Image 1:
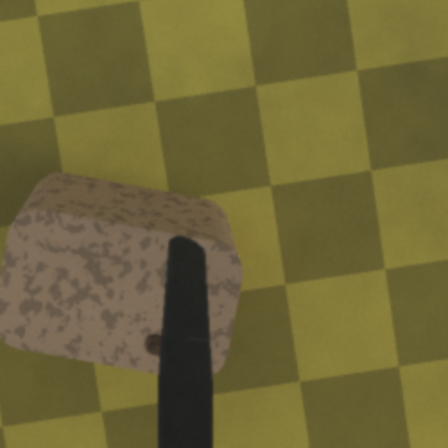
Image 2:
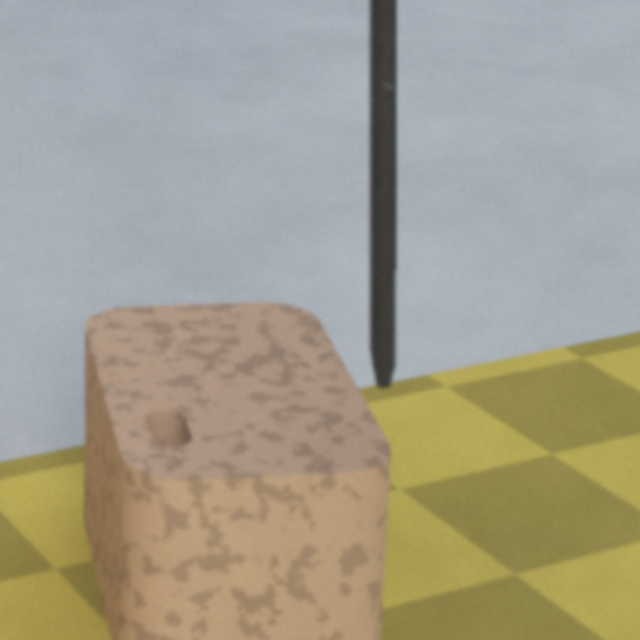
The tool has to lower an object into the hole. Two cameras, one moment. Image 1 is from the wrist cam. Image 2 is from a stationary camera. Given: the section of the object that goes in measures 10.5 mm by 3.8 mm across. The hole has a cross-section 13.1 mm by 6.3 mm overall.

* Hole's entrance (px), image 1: (165, 346)
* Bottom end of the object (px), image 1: (187, 242)
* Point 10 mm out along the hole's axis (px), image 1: (166, 367)
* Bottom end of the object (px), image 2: (382, 381)
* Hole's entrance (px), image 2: (168, 428)
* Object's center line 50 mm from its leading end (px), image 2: (383, 68)
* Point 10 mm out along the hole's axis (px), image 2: (169, 368)
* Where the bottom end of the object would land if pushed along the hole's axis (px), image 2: (380, 417)
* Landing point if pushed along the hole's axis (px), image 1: (186, 233)

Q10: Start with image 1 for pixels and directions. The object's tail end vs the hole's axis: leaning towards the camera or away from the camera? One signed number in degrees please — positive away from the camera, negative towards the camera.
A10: 2

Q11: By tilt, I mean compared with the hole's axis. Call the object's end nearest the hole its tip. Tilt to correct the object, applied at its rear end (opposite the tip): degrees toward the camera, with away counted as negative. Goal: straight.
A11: 2°

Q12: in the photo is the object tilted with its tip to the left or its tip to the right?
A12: right

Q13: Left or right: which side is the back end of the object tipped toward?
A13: Left

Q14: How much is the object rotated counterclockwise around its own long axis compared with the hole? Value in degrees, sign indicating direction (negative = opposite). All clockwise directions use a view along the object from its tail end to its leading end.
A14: -10

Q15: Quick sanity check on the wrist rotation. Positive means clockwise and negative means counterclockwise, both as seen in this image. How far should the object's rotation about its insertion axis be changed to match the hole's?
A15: -10°

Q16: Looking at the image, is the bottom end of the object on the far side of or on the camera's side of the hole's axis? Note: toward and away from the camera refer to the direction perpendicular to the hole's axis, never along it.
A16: Camera's side

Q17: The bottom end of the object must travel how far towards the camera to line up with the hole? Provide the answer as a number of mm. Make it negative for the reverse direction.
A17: -32.9

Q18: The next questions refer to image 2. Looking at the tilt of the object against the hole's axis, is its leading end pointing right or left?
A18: Right

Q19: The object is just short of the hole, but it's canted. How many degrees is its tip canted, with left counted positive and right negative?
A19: -3°

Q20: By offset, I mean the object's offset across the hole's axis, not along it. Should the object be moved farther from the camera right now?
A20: No

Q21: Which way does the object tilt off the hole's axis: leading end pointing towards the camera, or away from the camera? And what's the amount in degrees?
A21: Towards, 2°

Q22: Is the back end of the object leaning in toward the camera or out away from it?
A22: away
